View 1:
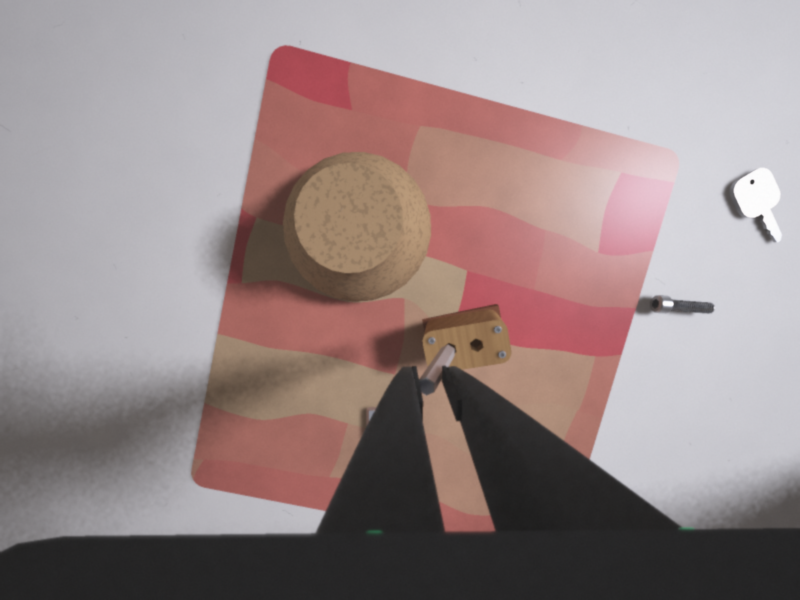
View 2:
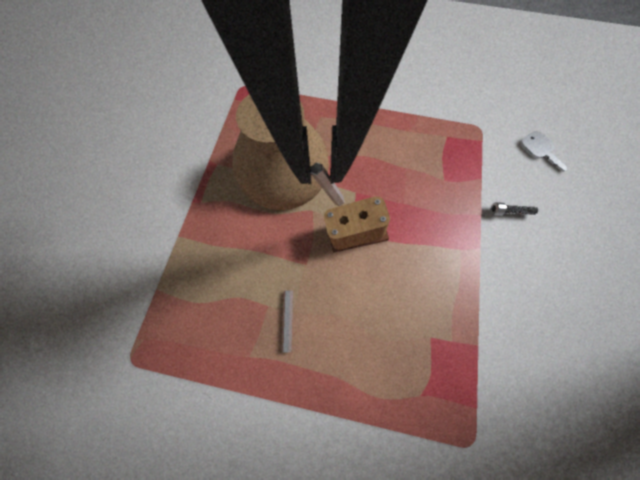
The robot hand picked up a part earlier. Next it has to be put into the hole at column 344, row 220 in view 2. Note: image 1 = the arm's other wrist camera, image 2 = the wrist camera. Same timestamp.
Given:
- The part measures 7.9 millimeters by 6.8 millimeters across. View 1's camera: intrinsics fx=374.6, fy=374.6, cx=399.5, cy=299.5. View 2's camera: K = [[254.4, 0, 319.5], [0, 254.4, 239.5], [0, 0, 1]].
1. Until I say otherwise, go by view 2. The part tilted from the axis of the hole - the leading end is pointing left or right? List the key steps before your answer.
Leading end at (339, 201)
30 mm back along its center line: (326, 182)
If it were straight, that would be at (335, 180)
The difference has a component of 9.5 px left
At about 1.7 px/mm, that's 9.5 / 1.7 = 5.6 mm
Its back end leans asin(5.6 / 30) = 11° that way, so its leading end points right
Answer: right
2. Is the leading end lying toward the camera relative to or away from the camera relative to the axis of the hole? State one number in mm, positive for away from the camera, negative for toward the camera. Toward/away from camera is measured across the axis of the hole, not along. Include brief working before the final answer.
View 2: leading end at (339, 201), hole at (344, 220)
View 1: leading end at (447, 351), hole at (449, 349)
Let g be the gap along the axis, d the offset away from view 2's camera, and s the offset to the right in view 2
s ≈ -0.6 mm
In view 2 it looks 13.5 mm out along the axis: 0.35 g + 0.94 d = 13.5
In view 1 it looks 1.0 mm out along the axis: 0.27 g - 0.96 d - 0.07 s = 1.0
Solving: g = 23.5 mm, d = 5.6 mm
Answer: 5.6
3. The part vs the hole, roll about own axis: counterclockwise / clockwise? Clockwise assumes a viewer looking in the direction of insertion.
clockwise
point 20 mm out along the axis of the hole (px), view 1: (450, 359)
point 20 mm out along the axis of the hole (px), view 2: (342, 210)
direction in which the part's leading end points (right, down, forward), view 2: [0.33, 0.23, 0.92]
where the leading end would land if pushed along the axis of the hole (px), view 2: (342, 213)
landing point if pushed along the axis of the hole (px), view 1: (447, 340)
